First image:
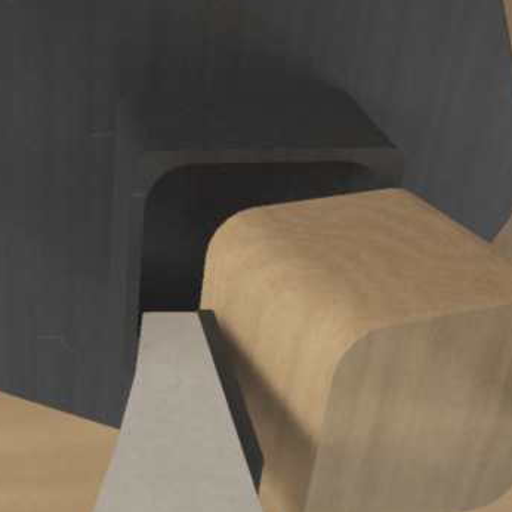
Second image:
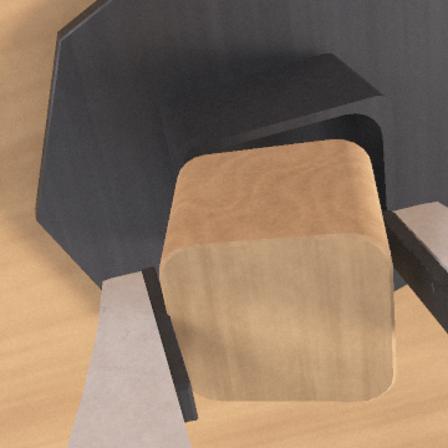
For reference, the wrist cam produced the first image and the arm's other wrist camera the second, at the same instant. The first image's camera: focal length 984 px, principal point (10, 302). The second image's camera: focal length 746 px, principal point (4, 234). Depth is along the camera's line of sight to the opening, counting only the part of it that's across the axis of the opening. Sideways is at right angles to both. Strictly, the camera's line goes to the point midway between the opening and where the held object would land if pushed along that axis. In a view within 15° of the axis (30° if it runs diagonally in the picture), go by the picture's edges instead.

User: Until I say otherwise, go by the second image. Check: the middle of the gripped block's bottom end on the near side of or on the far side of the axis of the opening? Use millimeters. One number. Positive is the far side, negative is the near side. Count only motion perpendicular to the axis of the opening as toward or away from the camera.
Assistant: -2.5

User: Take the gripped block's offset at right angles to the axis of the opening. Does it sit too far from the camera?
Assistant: No.

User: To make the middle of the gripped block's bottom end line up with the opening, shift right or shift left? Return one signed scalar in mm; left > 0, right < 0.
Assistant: -3.2

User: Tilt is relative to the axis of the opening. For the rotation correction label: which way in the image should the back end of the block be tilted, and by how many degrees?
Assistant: Right, 16°

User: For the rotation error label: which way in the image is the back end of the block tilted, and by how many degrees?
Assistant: Left, 16°

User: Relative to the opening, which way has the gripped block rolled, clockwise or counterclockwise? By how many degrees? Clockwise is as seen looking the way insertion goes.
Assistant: clockwise, 1°
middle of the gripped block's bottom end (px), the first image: (302, 301)
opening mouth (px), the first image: (255, 269)
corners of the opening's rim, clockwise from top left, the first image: (146, 164), (391, 160), (352, 362), (134, 365)
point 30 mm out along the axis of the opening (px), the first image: (339, 459)
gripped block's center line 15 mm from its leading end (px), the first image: (393, 386)
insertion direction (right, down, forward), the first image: [0.00, -0.51, 0.86]
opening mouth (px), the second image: (295, 208)
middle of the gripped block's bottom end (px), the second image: (275, 224)
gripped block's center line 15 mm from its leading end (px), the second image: (276, 295)
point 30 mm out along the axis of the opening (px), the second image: (394, 351)
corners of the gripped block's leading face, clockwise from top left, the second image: (172, 157), (369, 133), (377, 288), (199, 297)
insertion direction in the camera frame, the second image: [0.00, -0.51, 0.86]
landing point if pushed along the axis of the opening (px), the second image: (265, 207)
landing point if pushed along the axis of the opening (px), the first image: (291, 279)
